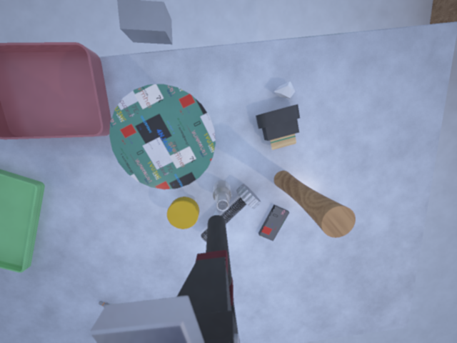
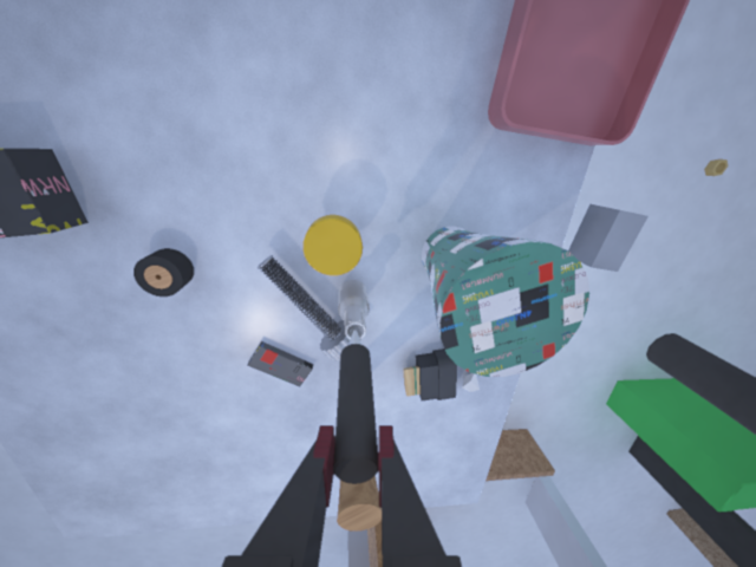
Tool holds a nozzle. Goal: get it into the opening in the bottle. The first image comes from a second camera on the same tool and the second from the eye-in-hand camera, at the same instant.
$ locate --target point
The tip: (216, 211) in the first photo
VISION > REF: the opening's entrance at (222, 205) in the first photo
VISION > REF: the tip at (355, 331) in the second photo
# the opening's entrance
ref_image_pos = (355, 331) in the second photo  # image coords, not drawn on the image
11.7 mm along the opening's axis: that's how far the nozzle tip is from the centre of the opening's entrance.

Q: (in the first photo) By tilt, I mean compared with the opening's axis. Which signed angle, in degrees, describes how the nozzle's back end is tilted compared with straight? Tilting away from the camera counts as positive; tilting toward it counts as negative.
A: +1.8°
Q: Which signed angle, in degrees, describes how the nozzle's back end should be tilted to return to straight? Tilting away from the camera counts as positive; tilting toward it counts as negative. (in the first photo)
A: -1.8°
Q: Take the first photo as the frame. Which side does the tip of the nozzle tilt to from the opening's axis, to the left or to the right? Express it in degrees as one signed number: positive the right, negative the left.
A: -1.5
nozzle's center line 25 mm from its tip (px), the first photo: (216, 222)
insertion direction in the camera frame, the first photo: [-0.05, -0.23, 0.97]
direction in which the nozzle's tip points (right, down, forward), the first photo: [-0.08, -0.26, 0.96]
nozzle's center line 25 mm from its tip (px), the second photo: (355, 355)
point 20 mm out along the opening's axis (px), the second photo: (356, 348)
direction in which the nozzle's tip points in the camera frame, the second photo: [-0.08, -0.43, 0.90]
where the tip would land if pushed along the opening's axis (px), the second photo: (354, 322)
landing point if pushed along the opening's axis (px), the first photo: (216, 206)
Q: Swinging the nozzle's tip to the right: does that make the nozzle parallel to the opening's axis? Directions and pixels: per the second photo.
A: no
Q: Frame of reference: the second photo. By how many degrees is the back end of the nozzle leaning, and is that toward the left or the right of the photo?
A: 2.1°, toward the left.
